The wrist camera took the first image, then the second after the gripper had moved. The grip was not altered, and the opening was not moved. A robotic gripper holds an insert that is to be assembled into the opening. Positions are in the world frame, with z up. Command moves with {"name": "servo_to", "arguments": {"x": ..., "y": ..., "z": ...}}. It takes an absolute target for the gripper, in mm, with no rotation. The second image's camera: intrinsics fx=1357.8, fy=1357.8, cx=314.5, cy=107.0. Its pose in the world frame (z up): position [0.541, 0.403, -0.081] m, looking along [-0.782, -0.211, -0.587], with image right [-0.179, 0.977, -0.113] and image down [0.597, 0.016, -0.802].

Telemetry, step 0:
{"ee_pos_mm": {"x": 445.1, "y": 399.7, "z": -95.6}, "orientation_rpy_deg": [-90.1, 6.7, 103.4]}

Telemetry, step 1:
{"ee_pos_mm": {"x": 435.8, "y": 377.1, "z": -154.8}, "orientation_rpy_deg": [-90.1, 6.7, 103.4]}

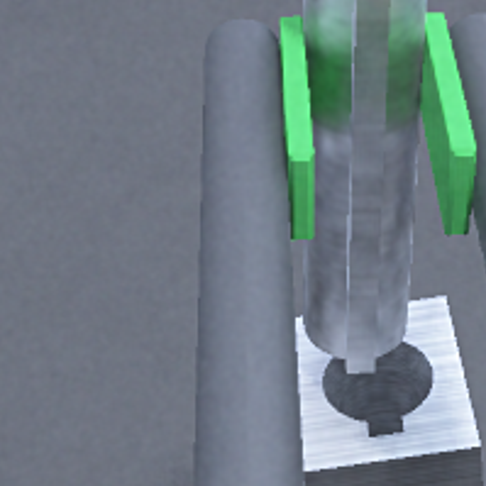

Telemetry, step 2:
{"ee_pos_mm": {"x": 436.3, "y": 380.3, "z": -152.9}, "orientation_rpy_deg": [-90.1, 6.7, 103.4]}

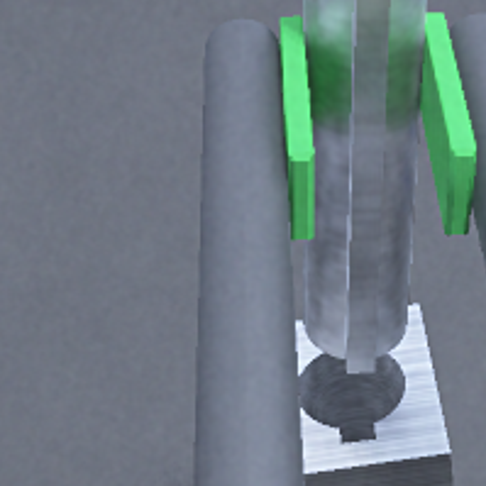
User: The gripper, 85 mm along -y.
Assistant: {"name": "servo_to", "arguments": {"x": 436.3, "y": 295.3, "z": -152.9}}
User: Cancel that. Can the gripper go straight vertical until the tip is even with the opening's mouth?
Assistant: {"name": "servo_to", "arguments": {"x": 436.3, "y": 380.3, "z": -159.6}}
